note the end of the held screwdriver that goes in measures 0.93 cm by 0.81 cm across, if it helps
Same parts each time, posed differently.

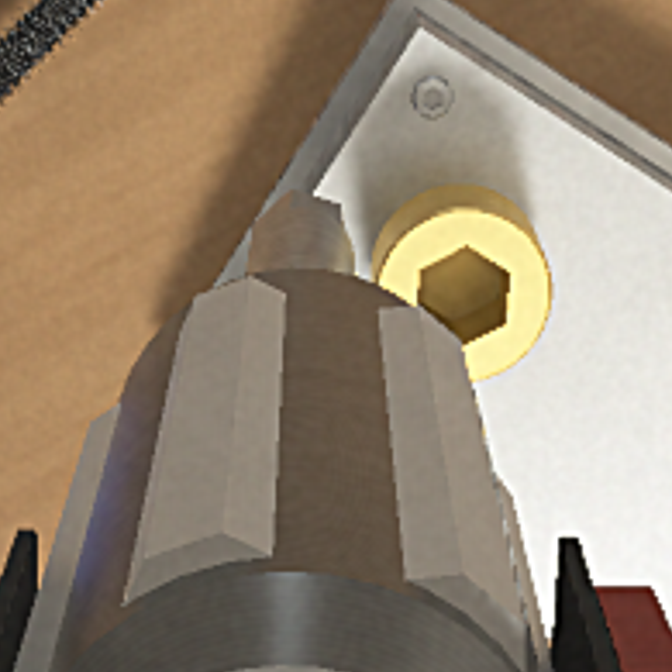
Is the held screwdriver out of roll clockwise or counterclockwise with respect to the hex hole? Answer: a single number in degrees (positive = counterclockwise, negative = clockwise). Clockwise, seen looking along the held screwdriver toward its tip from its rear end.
+15

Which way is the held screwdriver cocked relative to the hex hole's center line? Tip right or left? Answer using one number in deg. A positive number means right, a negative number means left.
0

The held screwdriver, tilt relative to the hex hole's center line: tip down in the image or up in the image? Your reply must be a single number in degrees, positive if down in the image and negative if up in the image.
0
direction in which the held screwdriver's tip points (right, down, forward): [0.09, -0.42, 0.90]

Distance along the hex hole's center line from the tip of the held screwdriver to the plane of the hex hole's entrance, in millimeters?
Unclear when looking along the axis: about 0 to 21 mm. A look from the side would settle it.

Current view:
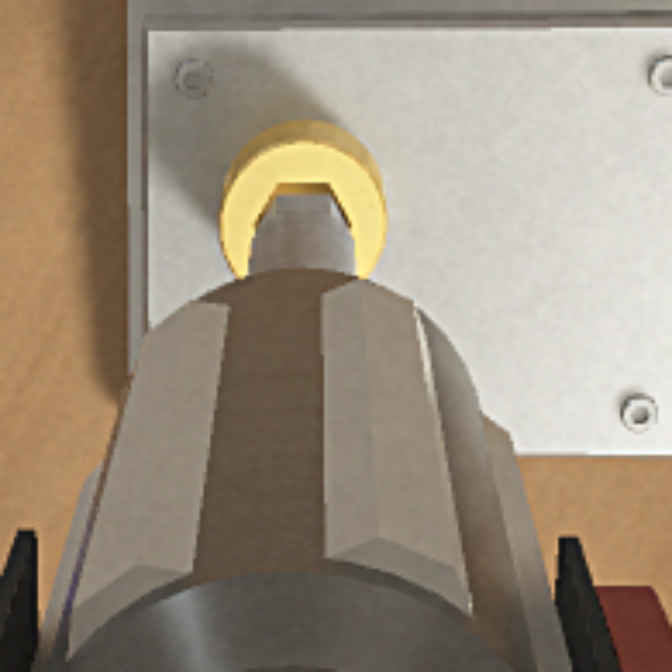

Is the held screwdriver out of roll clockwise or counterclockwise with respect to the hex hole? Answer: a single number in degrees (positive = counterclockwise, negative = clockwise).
0

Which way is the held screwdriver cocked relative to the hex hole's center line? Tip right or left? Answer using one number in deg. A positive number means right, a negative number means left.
0

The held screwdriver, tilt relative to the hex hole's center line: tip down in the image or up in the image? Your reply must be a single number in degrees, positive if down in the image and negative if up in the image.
0
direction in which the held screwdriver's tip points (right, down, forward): [0.09, -0.42, 0.90]

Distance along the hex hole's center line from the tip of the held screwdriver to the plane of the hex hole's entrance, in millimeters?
Unclear when looking along the axis: about 9 to 35 mm. A look from the side would settle it.

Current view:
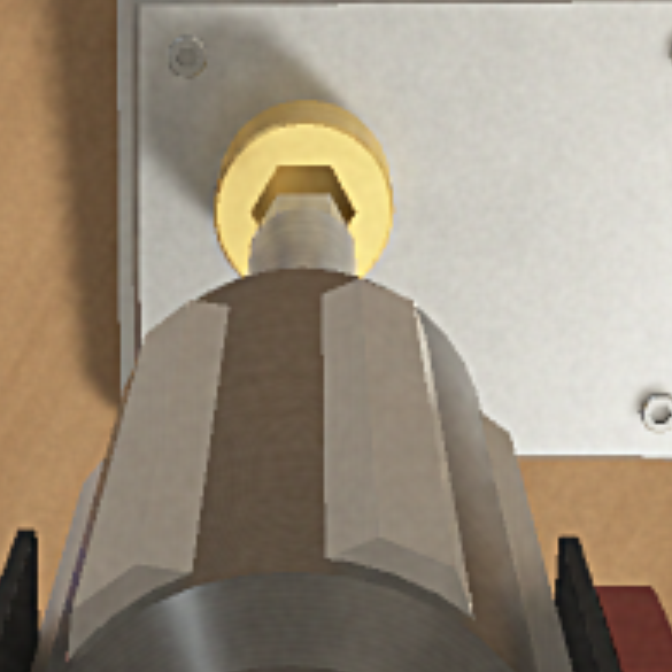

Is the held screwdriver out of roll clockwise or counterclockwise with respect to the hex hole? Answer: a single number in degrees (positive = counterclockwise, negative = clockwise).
0

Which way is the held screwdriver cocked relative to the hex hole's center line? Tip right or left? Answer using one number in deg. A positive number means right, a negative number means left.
0

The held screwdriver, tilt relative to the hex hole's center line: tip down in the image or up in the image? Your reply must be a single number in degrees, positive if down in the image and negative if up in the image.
0
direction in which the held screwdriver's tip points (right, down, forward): [0.09, -0.42, 0.90]

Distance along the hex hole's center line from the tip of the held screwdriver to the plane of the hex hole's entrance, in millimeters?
Unclear when looking along the axis: about 0 to 20 mm. A look from the side would settle it.

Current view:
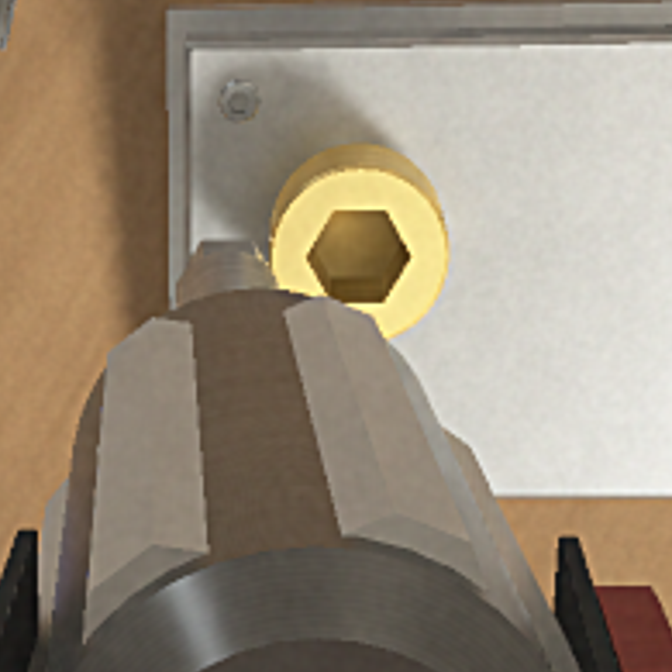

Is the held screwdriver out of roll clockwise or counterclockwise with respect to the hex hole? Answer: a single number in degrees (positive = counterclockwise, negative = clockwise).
-1

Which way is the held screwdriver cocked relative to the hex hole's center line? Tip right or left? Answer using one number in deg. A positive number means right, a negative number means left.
-3

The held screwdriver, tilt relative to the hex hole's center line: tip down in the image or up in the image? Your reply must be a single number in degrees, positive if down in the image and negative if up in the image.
+2
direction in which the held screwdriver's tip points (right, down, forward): [0.03, -0.39, 0.92]

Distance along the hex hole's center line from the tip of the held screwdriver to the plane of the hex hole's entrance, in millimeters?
Unclear when looking along the axis: about 0 to 18 mm. A look from the side would settle it.

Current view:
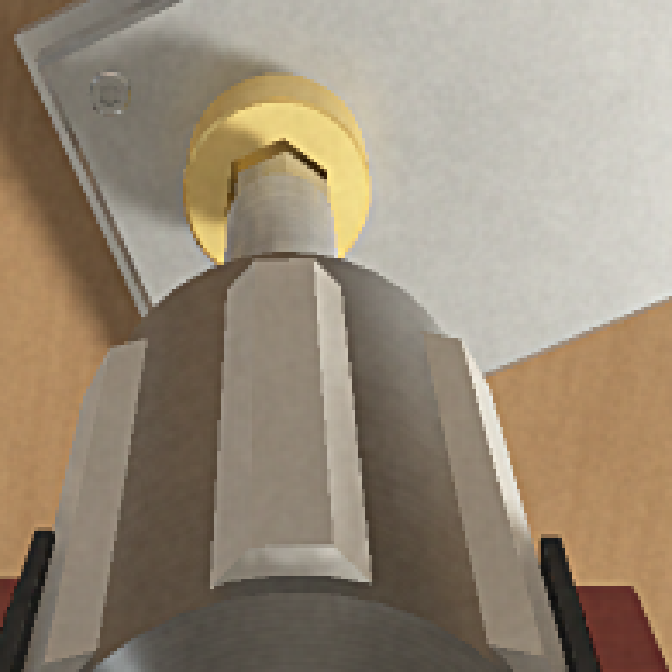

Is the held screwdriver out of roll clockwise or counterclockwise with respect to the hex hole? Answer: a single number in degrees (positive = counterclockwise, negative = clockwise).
0

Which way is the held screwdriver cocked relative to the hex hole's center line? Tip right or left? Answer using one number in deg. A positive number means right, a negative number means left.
0

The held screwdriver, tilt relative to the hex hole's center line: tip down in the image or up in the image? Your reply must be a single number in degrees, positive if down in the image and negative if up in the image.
0
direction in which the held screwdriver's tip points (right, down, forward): [0.07, -0.45, 0.89]

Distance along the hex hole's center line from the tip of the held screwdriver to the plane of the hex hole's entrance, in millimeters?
Unclear when looking along the axis: about 0 to 11 mm. A look from the side would settle it.

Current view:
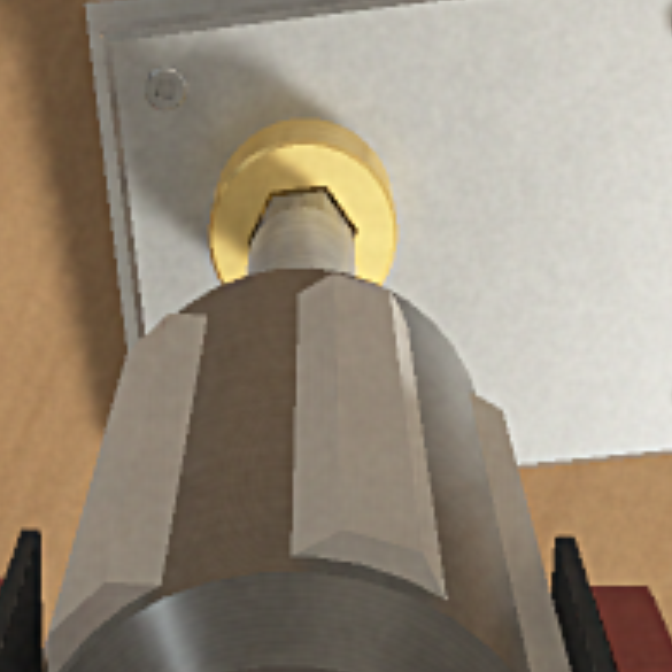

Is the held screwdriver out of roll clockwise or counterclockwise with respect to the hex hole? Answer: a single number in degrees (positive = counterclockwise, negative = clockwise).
0

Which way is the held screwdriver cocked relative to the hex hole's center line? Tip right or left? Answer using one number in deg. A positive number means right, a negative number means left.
0

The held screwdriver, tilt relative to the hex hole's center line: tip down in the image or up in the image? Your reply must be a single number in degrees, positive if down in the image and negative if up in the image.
0
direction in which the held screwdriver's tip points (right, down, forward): [0.09, -0.42, 0.90]

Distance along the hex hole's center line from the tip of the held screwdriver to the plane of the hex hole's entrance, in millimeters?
Unclear when looking along the axis: about 0 to 8 mm. A look from the side would settle it.
